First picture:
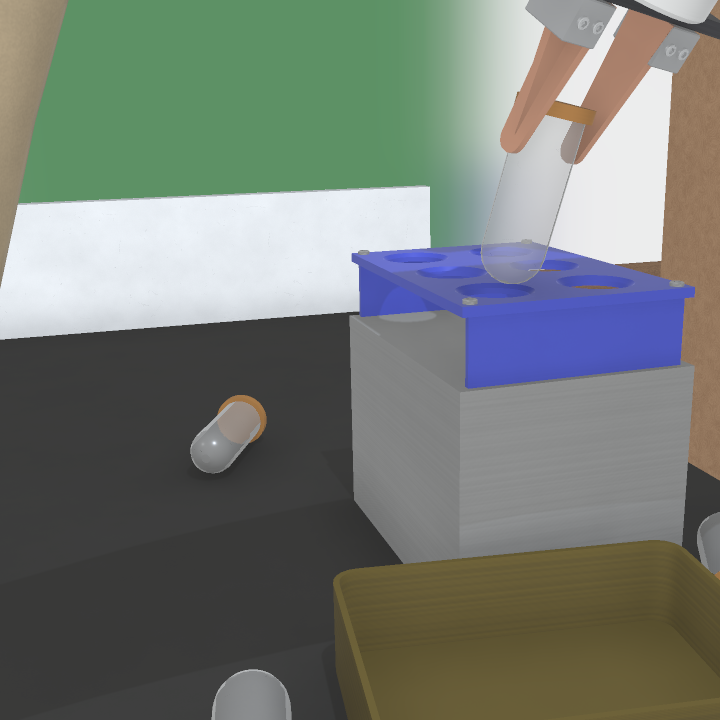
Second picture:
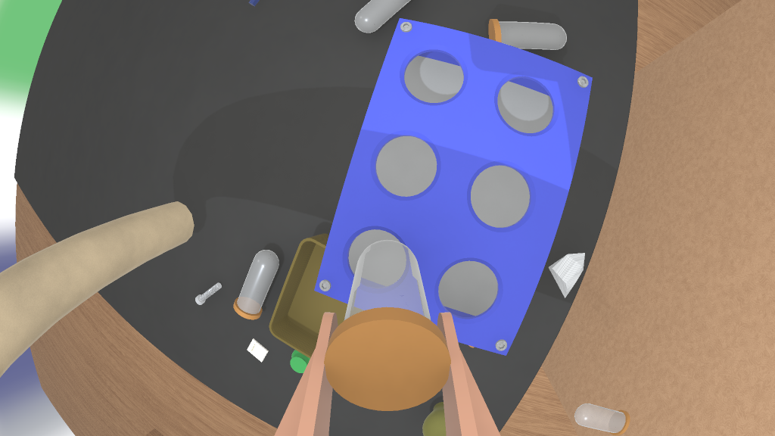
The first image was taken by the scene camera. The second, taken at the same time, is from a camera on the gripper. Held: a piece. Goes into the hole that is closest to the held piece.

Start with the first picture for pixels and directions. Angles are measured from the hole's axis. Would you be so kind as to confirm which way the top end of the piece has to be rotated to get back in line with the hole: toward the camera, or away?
Away
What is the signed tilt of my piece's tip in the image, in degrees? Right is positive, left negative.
-15°
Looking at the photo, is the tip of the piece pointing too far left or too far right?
It's pointing too far left.
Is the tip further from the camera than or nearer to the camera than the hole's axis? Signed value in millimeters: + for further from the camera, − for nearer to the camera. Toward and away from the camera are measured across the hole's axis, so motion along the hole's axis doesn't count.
5
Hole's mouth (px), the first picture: [494, 290]
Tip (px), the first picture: [504, 281]
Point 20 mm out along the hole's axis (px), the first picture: [495, 244]
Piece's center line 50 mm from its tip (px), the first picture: [536, 170]
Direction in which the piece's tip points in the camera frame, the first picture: [-0.23, 0.92, 0.31]
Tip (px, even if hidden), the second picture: [387, 259]
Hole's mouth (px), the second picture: [375, 260]
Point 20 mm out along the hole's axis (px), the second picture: [365, 268]
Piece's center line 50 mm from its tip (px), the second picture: [387, 313]
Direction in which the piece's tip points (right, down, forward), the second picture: [0.00, -0.25, 0.97]
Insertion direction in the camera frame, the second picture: [0.17, -0.06, 0.98]
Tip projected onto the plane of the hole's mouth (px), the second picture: [388, 258]
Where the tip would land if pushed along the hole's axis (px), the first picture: [504, 287]
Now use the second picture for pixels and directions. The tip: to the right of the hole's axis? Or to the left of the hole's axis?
Right
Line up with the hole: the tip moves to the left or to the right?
Left
